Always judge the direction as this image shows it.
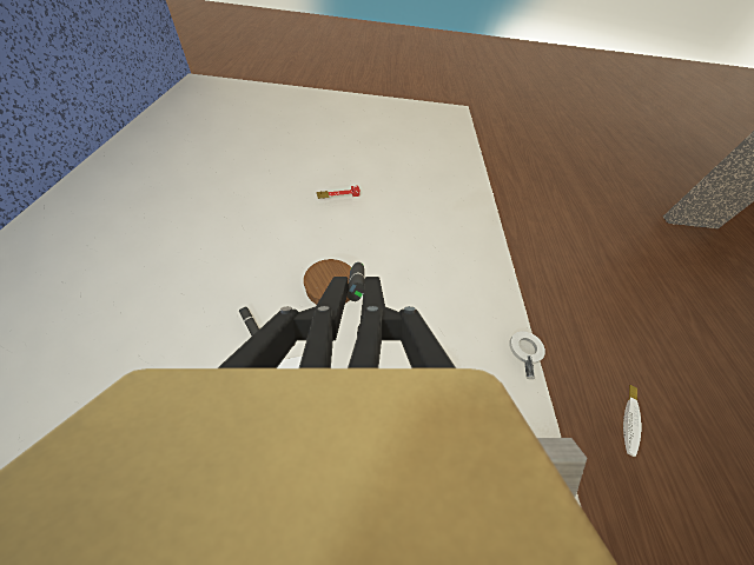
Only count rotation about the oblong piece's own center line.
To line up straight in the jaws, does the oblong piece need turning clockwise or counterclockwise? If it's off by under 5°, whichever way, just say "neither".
counterclockwise
